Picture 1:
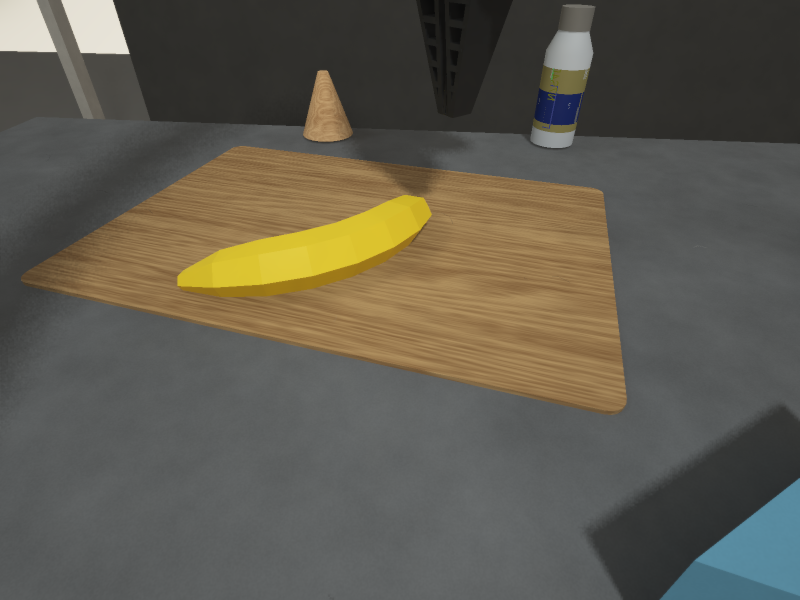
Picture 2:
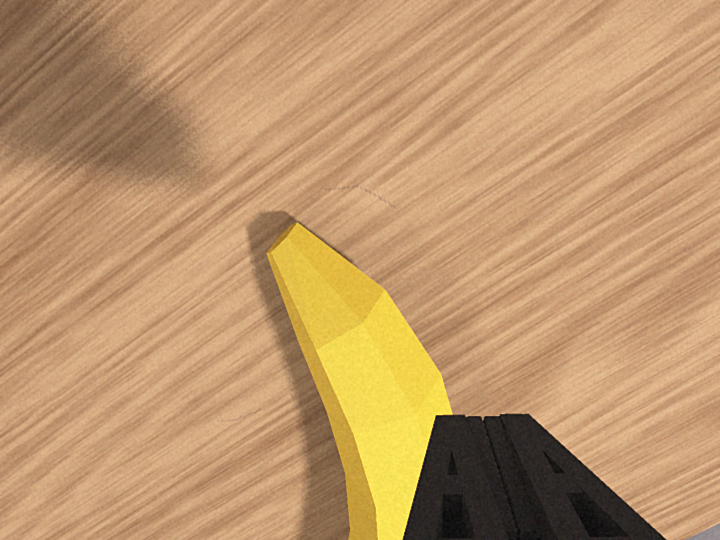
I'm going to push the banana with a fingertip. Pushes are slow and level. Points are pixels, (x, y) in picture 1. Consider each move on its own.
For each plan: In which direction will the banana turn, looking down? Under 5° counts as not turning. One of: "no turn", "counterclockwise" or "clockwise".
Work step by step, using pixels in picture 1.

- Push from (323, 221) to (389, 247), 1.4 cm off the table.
Center of mass: (336, 245)
Looking along the push, its line passes 1.7 cm left of the center of mass.
Pushing on the left turns it clockwise.
Answer: clockwise

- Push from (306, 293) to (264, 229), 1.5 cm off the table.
Center of mass: (336, 245)
Looking along the push, its line passes 3.4 cm left of the center of mass.
Pushing on the left turns it clockwise.
Answer: clockwise
